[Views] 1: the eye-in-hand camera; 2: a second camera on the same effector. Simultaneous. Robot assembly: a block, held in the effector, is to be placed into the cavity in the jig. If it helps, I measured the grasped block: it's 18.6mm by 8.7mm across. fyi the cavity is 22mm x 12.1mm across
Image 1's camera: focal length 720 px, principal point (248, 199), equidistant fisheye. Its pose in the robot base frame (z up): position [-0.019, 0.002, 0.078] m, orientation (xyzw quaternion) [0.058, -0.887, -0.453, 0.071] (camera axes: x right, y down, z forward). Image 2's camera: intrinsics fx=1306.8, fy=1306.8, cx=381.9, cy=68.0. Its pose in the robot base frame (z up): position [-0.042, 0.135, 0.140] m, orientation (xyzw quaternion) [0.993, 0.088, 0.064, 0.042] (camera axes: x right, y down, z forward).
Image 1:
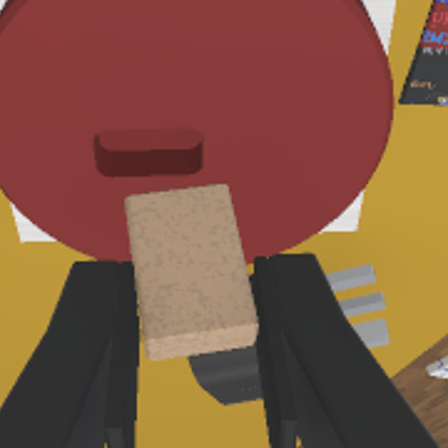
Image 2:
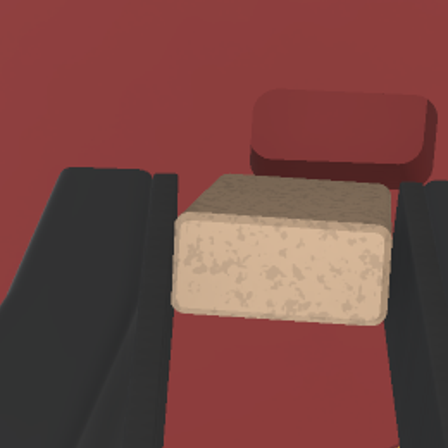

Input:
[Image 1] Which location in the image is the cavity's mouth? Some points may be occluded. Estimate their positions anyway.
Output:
(148, 153)
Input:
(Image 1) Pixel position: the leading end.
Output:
(176, 200)
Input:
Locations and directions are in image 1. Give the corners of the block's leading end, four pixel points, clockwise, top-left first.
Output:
(127, 195), (224, 182), (223, 205), (130, 217)
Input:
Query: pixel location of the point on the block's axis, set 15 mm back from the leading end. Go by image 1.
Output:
(189, 273)
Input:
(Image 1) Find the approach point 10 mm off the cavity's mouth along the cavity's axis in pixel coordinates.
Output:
(147, 186)
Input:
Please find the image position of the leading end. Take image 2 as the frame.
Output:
(301, 218)
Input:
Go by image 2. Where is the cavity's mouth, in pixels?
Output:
(344, 140)
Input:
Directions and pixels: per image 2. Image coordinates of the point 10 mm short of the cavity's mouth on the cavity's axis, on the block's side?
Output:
(351, 171)
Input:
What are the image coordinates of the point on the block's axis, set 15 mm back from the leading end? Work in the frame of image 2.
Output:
(291, 243)
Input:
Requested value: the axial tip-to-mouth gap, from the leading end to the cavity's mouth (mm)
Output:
17.3
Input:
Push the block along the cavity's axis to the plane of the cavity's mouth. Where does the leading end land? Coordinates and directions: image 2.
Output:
(295, 160)
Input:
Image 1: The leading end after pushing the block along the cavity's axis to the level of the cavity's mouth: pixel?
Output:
(176, 141)
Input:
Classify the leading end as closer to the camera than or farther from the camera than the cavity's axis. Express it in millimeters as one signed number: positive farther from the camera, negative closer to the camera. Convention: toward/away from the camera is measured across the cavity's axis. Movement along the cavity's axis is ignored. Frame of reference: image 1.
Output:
-3.1
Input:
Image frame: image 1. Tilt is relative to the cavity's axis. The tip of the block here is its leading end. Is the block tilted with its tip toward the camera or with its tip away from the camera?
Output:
It's tilted 14.0° with its tip toward the camera.
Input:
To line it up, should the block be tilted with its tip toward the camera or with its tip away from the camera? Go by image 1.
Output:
Tilt it 14.0° with its tip away from the camera.
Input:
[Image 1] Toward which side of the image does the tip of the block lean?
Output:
Left
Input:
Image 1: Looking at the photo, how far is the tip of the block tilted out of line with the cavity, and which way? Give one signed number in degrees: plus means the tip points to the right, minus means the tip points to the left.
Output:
-8.1°
